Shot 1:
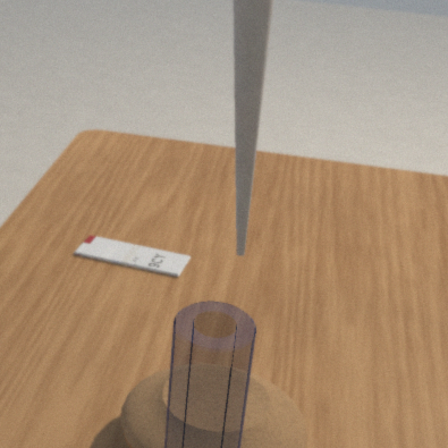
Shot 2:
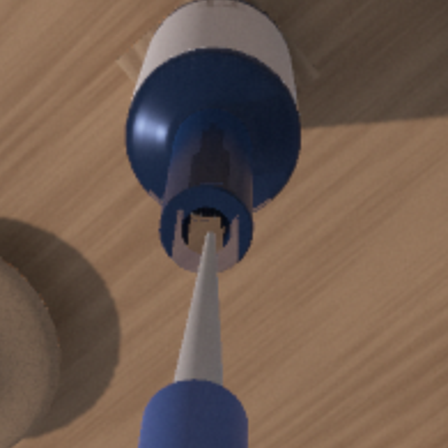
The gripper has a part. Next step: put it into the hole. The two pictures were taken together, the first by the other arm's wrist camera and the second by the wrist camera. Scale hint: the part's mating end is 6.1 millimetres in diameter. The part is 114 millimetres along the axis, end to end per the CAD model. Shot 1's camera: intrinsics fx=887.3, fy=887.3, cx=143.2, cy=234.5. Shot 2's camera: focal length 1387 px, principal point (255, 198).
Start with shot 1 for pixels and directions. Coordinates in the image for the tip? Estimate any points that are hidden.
(240, 254)

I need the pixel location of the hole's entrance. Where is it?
(215, 324)

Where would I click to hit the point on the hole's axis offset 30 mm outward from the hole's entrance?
(232, 161)

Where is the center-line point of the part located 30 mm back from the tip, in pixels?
(250, 58)

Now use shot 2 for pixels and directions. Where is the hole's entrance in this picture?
(206, 231)

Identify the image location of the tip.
(210, 235)

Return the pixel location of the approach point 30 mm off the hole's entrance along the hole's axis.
(200, 309)

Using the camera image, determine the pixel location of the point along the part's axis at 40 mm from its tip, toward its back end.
(197, 395)

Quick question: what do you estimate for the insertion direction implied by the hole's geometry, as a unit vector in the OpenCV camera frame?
[-0.01, -0.30, 0.95]

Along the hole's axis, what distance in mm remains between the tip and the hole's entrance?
17 mm

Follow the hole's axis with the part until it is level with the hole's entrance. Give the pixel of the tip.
(213, 197)

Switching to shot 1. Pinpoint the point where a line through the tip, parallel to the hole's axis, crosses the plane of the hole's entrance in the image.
(230, 342)

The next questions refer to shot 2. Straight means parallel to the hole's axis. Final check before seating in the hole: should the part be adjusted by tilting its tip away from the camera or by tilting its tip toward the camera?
It should be adjusted by tilting its tip 6° away from the camera.

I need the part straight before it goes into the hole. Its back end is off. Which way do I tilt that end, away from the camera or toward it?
Toward the camera.

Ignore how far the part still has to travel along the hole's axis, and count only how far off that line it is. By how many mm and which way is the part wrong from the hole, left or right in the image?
1 mm right

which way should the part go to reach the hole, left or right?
left

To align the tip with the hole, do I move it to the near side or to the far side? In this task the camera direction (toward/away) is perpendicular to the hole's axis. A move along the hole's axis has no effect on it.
far side
